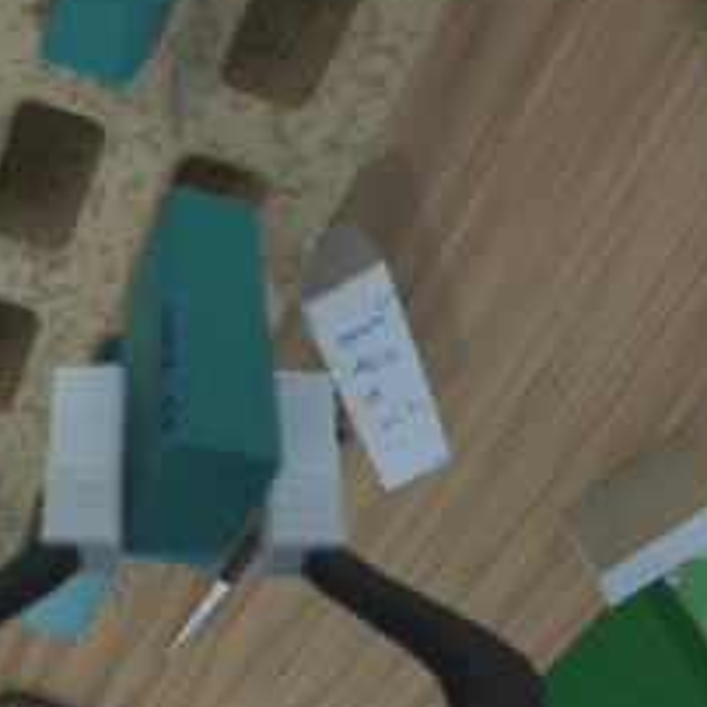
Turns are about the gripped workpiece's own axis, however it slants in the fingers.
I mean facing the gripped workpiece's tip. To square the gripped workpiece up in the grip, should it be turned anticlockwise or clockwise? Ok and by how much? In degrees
clockwise, 15°
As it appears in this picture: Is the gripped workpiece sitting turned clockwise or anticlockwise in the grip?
clockwise
